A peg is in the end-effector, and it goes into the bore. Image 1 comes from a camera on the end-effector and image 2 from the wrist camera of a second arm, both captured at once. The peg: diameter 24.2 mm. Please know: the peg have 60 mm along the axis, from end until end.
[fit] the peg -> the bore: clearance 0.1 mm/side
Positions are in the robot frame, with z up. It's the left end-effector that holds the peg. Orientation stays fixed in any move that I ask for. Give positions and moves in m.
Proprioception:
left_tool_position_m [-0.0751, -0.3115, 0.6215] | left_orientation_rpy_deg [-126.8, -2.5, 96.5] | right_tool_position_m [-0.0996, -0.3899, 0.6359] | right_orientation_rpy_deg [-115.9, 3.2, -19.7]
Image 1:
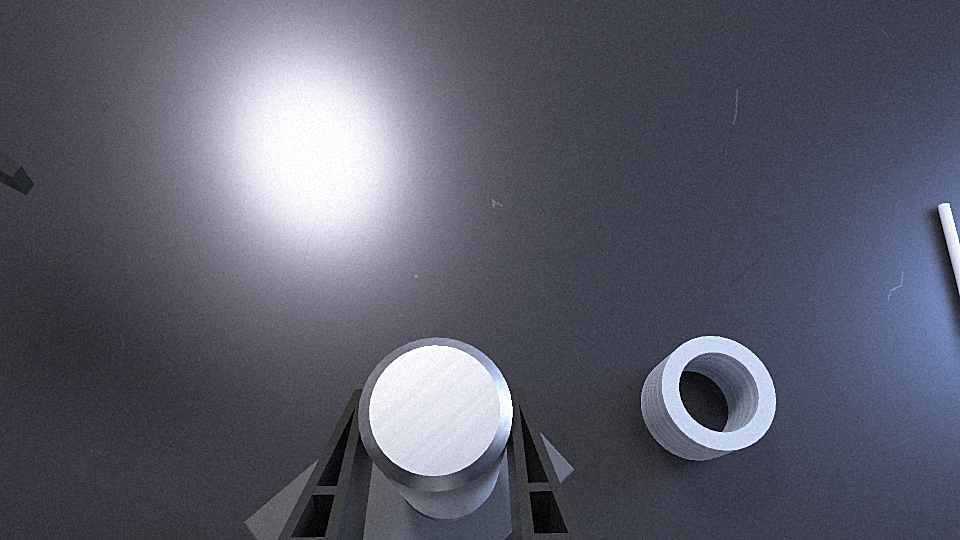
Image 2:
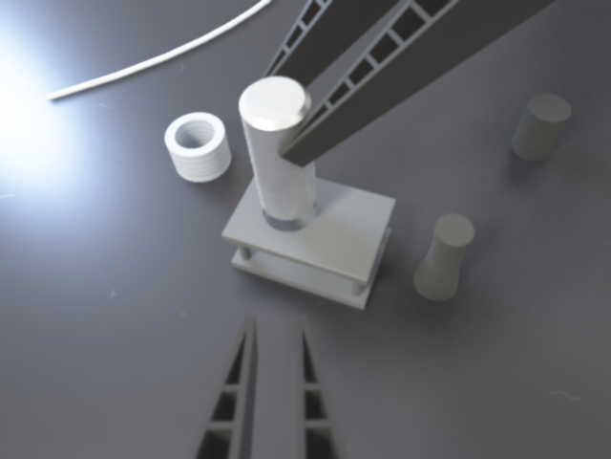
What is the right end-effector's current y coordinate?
-0.3899 m
